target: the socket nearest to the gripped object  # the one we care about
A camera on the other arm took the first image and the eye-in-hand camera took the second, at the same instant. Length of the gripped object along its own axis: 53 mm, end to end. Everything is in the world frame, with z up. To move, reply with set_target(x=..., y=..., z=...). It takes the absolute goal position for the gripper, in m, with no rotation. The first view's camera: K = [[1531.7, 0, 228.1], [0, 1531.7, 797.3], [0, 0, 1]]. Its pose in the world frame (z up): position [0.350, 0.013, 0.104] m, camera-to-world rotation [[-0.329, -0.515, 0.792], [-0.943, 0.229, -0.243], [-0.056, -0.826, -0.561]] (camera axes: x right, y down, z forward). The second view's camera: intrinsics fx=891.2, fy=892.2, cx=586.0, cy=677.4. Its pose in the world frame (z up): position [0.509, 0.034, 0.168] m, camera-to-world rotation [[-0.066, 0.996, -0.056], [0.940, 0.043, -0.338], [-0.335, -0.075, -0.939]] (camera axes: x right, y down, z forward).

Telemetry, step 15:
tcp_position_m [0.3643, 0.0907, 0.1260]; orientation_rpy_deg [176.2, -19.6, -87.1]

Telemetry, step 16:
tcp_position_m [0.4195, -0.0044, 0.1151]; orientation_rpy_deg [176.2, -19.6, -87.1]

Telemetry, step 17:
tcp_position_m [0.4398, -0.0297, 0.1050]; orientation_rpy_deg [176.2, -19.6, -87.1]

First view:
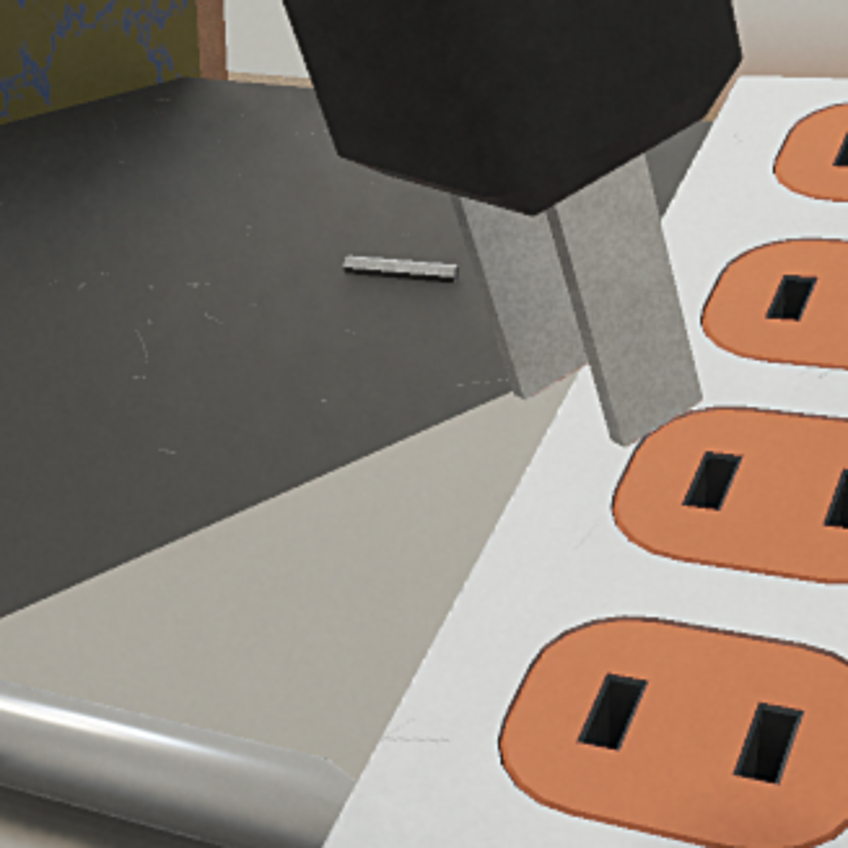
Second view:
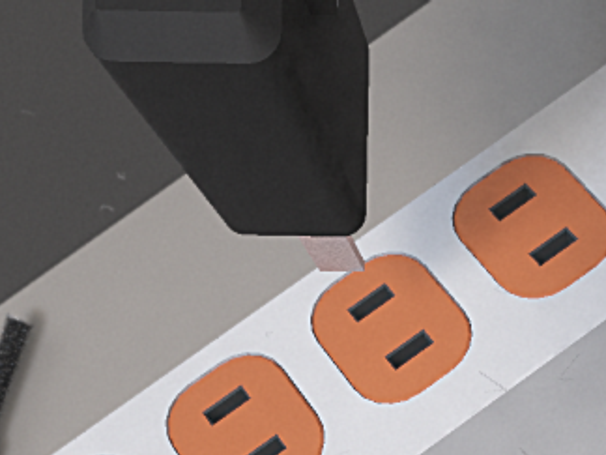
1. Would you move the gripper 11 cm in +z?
set_target(x=0.4398, y=-0.0297, z=0.2150)
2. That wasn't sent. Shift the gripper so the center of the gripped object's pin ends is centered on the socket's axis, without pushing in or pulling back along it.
set_target(x=0.4345, y=-0.0344, z=0.1050)
